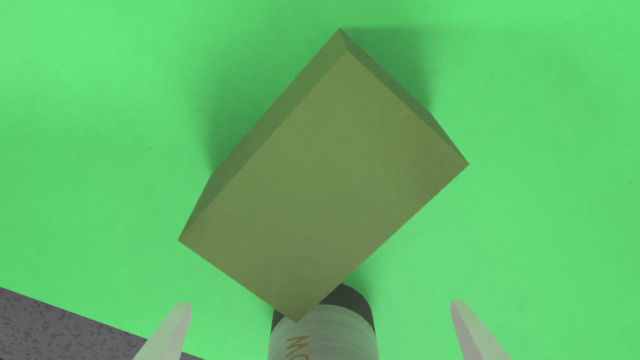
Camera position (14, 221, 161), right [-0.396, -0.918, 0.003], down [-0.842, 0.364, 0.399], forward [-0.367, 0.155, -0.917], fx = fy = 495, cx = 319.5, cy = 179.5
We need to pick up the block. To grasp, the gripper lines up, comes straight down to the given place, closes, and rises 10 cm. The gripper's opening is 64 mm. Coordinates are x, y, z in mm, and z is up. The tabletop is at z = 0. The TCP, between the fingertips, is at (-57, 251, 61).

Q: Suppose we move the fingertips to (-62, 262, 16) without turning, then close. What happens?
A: It slips out as the fingers close.

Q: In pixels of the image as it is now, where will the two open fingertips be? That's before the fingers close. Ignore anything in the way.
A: (203, 242) and (392, 241)

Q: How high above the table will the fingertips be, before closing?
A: 16 mm

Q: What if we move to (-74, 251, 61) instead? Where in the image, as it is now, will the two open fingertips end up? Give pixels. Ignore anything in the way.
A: (222, 354) and (469, 353)
